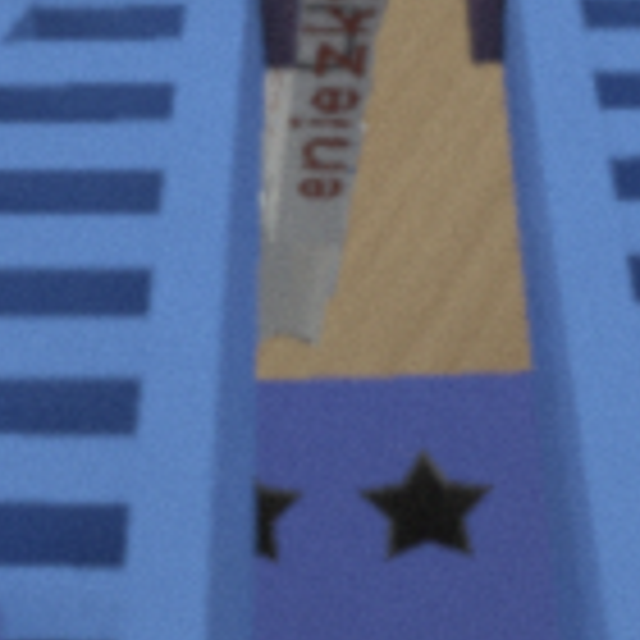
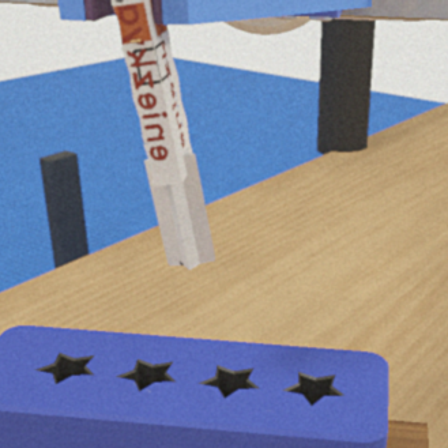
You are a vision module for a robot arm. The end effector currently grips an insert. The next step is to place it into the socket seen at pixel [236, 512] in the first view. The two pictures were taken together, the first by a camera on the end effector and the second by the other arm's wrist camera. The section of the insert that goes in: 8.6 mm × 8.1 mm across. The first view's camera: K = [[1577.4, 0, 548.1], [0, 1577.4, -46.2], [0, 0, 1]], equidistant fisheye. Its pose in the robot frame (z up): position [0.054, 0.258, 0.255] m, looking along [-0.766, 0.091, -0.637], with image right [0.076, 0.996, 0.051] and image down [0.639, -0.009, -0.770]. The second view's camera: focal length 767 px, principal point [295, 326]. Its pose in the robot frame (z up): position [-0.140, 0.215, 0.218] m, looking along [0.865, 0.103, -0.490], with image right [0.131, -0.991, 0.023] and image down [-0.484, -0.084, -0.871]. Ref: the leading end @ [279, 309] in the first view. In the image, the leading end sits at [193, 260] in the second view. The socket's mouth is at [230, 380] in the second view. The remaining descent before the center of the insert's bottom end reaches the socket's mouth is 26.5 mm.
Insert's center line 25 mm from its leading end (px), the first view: [313, 74]
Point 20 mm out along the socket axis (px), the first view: [210, 383]
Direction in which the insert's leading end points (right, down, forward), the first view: [-0.21, 0.76, 0.62]
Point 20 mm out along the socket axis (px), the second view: [228, 289]
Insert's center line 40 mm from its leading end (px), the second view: [142, 21]
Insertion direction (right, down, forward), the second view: [-0.02, 0.87, 0.49]
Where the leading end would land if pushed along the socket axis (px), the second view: [199, 384]
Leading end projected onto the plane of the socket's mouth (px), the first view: [303, 489]

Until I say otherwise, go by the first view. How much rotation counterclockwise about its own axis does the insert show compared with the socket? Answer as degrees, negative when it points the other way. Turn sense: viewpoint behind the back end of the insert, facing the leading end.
5

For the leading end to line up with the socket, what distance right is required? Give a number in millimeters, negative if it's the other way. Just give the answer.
-6.1

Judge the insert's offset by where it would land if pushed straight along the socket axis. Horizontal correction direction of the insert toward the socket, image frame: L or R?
L

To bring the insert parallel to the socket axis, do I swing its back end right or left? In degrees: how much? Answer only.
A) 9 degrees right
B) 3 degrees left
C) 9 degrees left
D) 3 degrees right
C

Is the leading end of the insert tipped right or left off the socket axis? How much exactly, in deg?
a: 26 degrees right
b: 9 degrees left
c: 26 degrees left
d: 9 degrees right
b

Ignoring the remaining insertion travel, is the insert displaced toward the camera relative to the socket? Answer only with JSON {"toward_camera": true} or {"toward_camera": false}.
{"toward_camera": false}

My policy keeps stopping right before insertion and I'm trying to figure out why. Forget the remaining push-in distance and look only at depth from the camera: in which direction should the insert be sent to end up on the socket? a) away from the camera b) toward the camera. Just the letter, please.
b
